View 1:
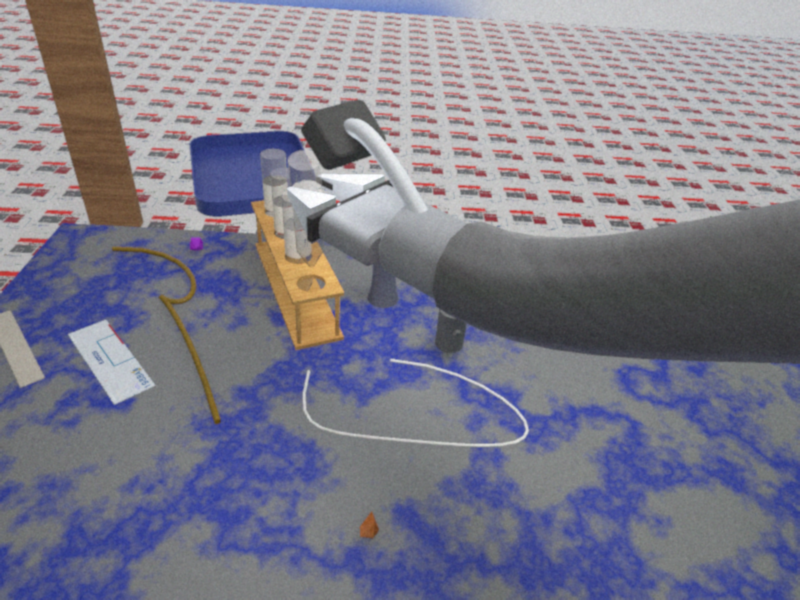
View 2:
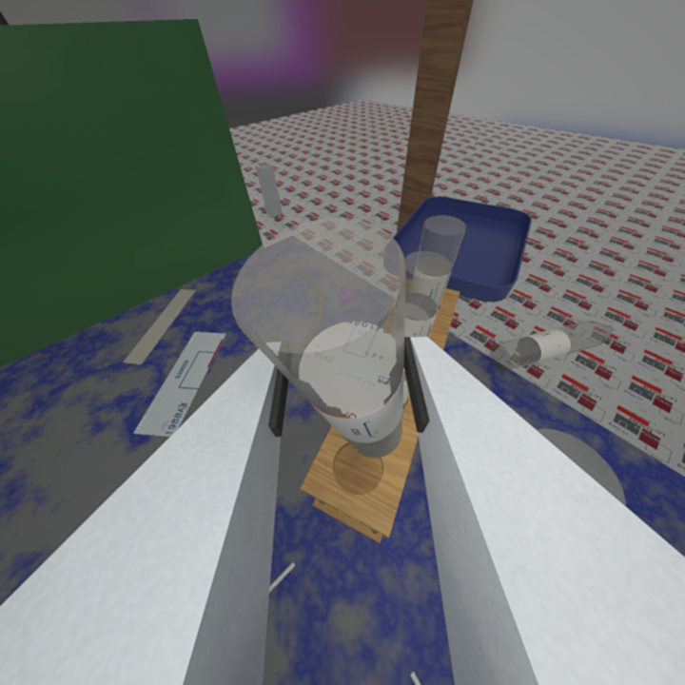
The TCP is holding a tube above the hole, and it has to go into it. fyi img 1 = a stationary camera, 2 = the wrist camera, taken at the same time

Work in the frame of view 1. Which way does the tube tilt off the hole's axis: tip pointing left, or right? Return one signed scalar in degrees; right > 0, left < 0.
1
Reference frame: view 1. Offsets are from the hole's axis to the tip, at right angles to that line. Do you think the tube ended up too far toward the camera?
No
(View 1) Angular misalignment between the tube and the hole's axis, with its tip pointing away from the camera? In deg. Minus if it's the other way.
13
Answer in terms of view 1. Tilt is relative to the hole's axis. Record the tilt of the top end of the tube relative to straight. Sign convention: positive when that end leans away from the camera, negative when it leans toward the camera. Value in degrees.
-13°
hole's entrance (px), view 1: [311, 282]
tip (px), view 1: [311, 264]
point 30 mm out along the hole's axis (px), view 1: [310, 258]
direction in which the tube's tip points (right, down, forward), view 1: [-0.06, 0.64, 0.76]
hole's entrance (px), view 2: [357, 466]
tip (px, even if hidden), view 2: [377, 437]
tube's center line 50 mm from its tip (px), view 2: [368, 414]
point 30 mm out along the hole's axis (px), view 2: [358, 449]
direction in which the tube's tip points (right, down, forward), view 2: [0.19, 0.50, 0.85]
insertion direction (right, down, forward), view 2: [0.03, 0.63, 0.77]
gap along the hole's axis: 10.0 mm
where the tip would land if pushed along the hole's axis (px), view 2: [376, 443]
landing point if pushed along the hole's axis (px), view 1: [311, 272]
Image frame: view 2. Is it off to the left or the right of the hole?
right
